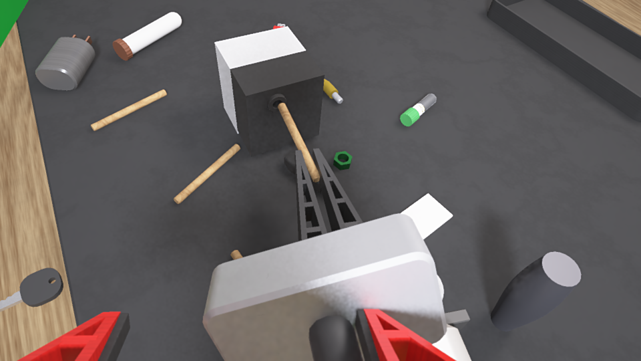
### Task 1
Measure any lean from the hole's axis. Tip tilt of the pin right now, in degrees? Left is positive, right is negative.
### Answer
-5°

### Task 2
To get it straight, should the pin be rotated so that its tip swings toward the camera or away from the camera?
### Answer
Away from the camera

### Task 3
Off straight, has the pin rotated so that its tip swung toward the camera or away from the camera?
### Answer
Toward the camera

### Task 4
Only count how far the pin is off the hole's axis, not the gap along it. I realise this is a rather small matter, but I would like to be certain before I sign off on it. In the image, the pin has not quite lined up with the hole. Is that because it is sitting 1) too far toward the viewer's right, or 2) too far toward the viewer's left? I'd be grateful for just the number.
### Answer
1

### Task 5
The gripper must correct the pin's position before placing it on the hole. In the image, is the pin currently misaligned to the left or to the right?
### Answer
To the right
